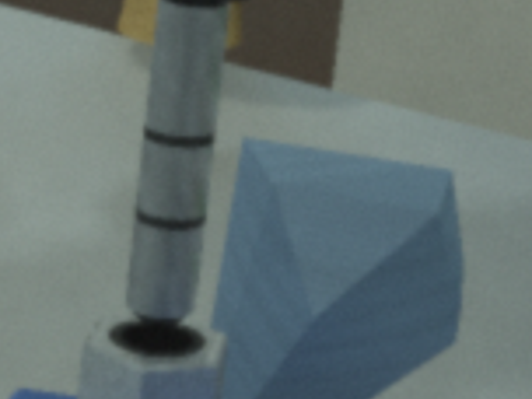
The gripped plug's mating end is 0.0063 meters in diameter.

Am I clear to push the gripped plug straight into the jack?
Yes. It's lined up and straight, so push it straight in.
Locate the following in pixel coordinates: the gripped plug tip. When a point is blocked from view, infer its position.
[159, 315]
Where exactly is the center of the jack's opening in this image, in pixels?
[157, 338]
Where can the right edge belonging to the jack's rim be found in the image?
[194, 341]
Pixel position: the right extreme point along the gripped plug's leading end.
[183, 317]
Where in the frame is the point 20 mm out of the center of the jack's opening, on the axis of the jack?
[181, 123]
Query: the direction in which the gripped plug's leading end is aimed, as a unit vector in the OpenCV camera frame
[-0.12, 0.99, 0.11]
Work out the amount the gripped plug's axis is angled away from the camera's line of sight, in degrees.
69.0°
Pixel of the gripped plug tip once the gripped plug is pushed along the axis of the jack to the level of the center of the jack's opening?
[156, 338]
